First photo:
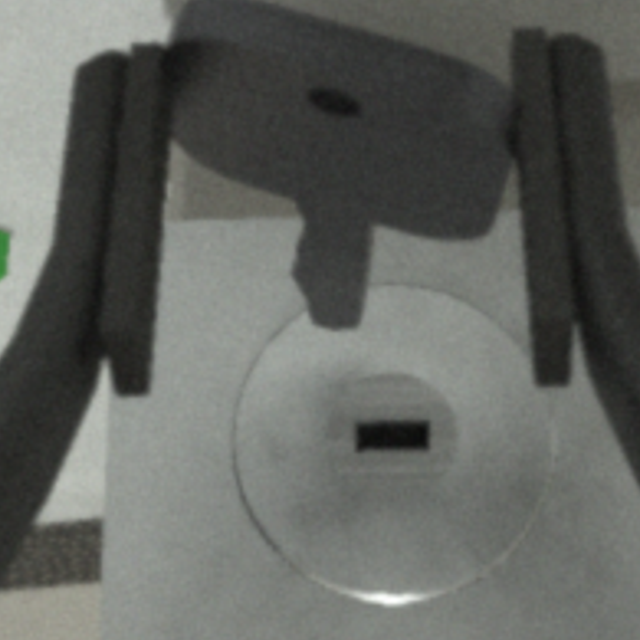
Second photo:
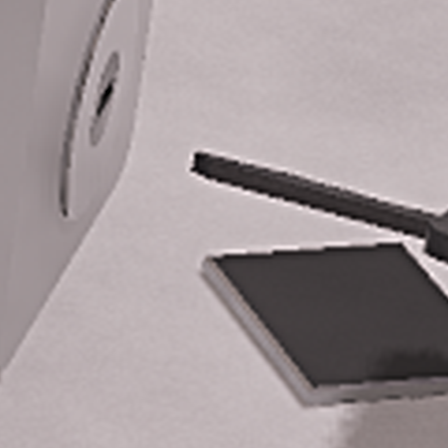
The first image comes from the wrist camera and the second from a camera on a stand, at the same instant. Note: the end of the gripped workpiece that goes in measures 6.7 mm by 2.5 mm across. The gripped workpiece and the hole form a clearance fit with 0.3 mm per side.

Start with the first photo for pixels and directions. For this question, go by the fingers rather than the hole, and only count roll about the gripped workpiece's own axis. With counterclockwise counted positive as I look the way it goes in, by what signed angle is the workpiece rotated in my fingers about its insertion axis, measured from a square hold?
-18°

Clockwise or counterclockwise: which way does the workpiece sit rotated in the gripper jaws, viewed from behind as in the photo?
Clockwise

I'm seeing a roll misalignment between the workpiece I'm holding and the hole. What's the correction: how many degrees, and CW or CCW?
18° CCW

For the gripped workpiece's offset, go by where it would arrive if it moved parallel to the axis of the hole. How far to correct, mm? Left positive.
-4.5 mm

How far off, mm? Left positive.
4.5 mm

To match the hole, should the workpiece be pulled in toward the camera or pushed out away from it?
Pulled in

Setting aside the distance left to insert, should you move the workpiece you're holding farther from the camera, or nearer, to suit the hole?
Nearer

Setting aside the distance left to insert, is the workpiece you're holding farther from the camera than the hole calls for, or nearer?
Farther

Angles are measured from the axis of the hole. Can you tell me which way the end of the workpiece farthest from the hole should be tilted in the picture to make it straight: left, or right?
Left
